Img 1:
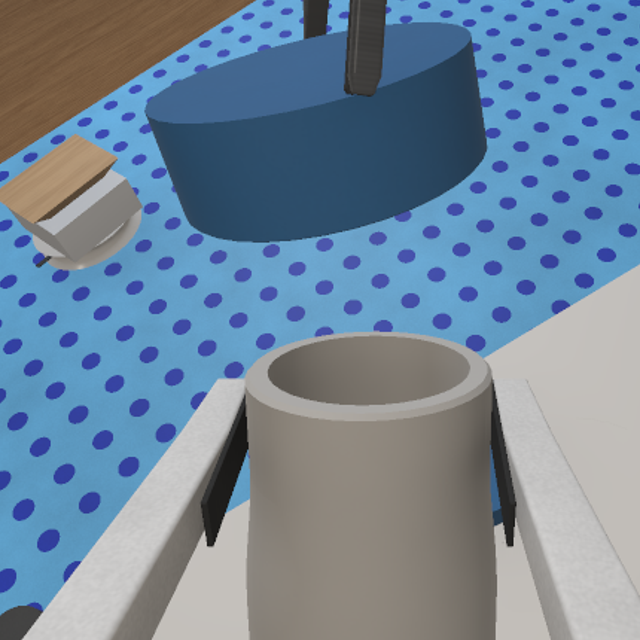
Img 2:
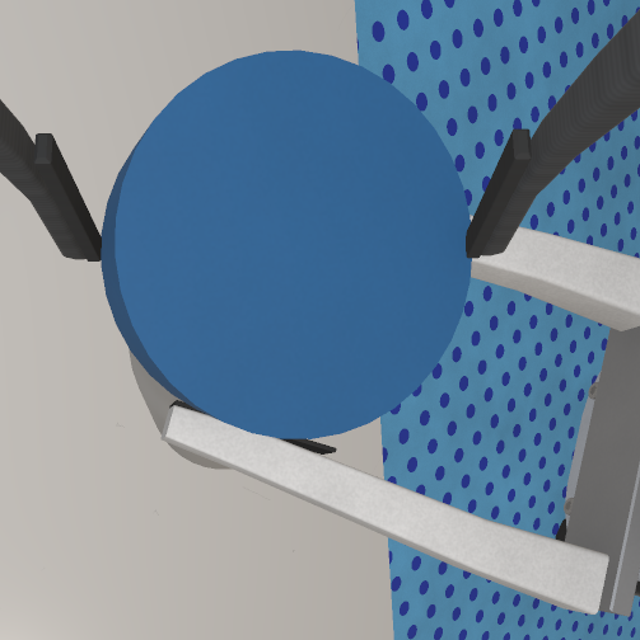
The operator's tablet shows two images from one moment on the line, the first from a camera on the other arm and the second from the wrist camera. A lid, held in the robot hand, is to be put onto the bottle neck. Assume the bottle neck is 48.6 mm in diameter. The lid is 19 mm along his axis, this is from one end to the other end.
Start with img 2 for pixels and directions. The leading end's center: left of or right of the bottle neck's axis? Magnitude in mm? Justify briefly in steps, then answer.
Leading end at (267, 261), bottle neck at (233, 294)
Gap along the axis ≈ 38.8 mm
Pushed straight on, it lands at (255, 324)
Its miss has a component of 25.3 px right
Scale that way ≈ 4.73 px/mm
Offset = 25.3 / 4.73 = 5.3 mm
So: 5.3 mm right

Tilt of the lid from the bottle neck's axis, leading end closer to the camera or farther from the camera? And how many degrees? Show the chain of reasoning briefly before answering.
Leading end at (267, 261)
10 mm back along its center line: (287, 257)
If it were straight, that would be at (272, 239)
The difference has a component of 13.9 px closer to the camera
At about 6.3 px/mm, that's 13.9 / 6.3 = 2.2 mm
Its tail end leans asin(2.2 / 10) = 13° that way, so its leading end points farther from the camera
So: 13 degrees farther

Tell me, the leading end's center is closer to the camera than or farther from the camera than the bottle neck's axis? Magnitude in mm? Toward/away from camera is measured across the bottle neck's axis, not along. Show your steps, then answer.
Img 2: leading end at (267, 261), bottle neck at (233, 294)
Img 1: leading end at (336, 170), bottle neck at (369, 365)
Let g be the gap along the axis, d the offset away from img 2's camera, and s the offset to the right in img 2
s ≈ 5.4 mm
In img 2 it looks 6.0 mm out along the axis: 0.3 g + 0.95 d - 0.05 s = 6.0
In img 1 it looks 34.6 mm out along the axis: 0.94 g + 0.02 d - 0.34 s = 34.6
Solving: g = 38.9 mm, d = -5.7 mm
So: 5.7 mm closer

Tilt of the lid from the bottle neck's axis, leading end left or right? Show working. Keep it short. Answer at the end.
Leading end at (267, 261)
10 mm back along its center line: (287, 257)
If it were straight, that would be at (272, 239)
The difference has a component of 17.2 px right
At about 6.55 px/mm, that's 17.2 / 6.55 = 2.6 mm
Its tail end leans asin(2.6 / 10) = 15° that way, so its leading end points left
So: Left
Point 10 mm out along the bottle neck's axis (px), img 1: (368, 317)
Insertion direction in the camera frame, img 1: [0.00, 0.97, 0.22]
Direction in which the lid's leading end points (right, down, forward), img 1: [0.19, 0.85, 0.49]
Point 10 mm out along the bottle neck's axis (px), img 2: (235, 279)
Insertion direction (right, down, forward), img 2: [-0.09, 0.10, 0.99]
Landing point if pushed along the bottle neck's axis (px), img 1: (341, 376)

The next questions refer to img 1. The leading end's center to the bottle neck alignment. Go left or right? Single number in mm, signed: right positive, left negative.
+5.5

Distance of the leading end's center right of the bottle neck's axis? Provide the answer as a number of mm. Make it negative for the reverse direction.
-5.5
